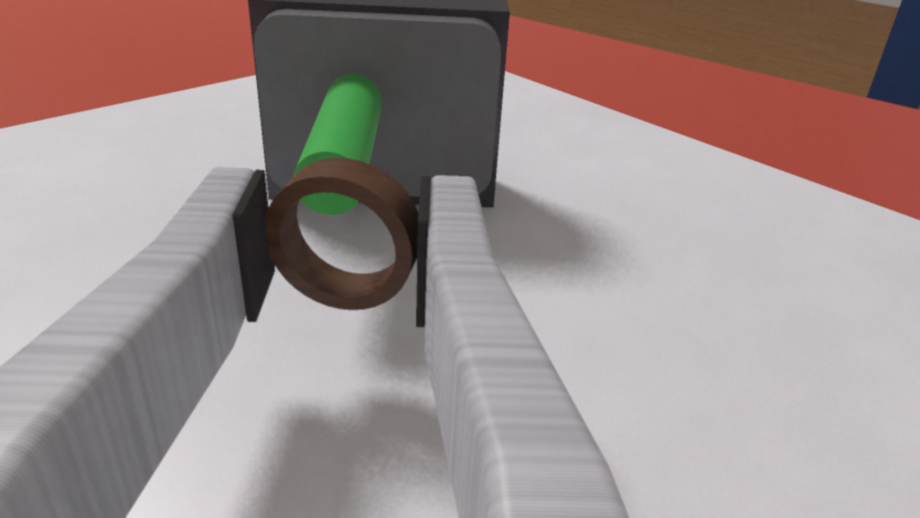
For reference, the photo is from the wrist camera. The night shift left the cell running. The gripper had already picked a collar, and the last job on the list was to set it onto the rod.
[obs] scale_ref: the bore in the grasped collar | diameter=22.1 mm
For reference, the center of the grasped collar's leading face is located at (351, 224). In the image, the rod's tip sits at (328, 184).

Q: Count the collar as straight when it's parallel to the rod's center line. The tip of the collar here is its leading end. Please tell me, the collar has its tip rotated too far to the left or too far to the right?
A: Too far to the right.
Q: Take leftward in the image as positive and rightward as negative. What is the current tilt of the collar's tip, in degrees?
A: -12°
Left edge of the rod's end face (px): (293, 174)
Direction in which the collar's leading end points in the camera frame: [0.20, -0.52, 0.83]
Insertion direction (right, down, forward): [-0.01, -0.54, 0.84]
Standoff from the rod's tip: 16 mm
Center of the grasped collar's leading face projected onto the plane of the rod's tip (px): (360, 187)
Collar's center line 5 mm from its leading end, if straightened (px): (348, 238)
